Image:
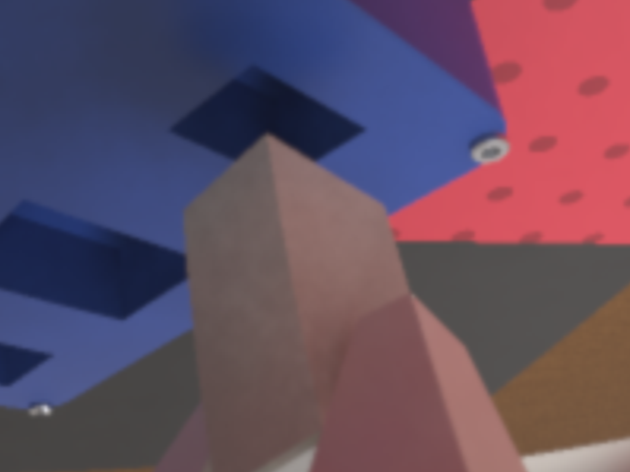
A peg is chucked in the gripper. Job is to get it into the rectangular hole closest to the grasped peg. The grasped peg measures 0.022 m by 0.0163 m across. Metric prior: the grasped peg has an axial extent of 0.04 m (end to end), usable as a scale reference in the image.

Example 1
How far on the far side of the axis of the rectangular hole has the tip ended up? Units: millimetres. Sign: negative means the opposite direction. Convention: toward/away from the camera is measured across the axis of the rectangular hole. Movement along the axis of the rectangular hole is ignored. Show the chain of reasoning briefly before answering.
Tip at [285, 203], rectangular hole at [269, 129]
Gap along the axis ≈ 12.9 mm
Pushed straight in, it lands at [276, 124]
Its miss has a component of 4.3 px to the near side
Scale that way ≈ 4.17 px/mm
Offset = 4.3 / 4.17 = 1.0 mm
So: -1.0
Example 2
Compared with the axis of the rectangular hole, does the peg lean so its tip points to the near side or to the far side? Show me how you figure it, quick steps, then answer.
If it were straight, the peg would be seen about 60° from end-on
It's seen about 48° from end-on
Its tail end leans 60 - 48 = 12° to the near side, so its tip points to the far side
So: Far side
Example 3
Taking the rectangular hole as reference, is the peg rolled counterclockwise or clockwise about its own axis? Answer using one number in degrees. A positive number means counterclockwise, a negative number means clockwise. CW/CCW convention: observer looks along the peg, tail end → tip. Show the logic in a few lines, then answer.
Across its tip, its midline runs from [248, 234] to [324, 171]
Matched to the rectangular hole, that would run from [248, 234] to [324, 171]
So it's rolled about 0°
So: 0
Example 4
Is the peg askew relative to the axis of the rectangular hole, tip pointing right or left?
Left
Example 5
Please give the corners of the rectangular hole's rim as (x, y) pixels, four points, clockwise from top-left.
[166, 130], [253, 63], [367, 129], [283, 182]
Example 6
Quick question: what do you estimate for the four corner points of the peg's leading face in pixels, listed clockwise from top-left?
[189, 205], [266, 135], [376, 202], [301, 260]
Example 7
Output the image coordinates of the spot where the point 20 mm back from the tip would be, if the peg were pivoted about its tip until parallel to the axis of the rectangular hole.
[305, 345]
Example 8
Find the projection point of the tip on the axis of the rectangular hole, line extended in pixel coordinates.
[277, 208]
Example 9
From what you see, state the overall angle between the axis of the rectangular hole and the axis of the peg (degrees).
11
